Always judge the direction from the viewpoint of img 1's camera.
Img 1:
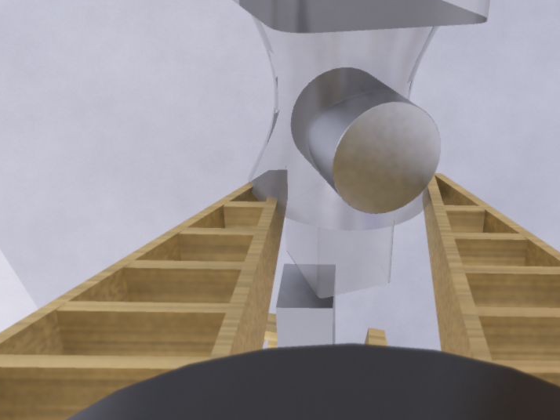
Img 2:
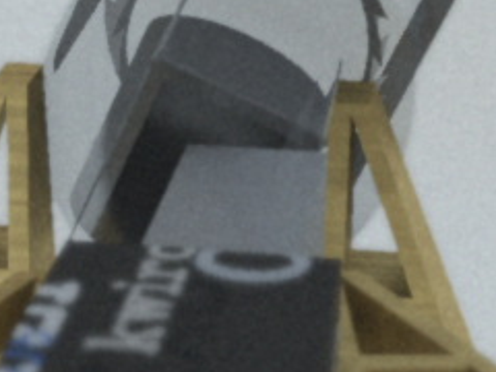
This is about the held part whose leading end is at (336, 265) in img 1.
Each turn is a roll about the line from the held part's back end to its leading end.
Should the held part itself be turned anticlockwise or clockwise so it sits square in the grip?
clockwise

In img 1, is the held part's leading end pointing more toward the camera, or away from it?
away
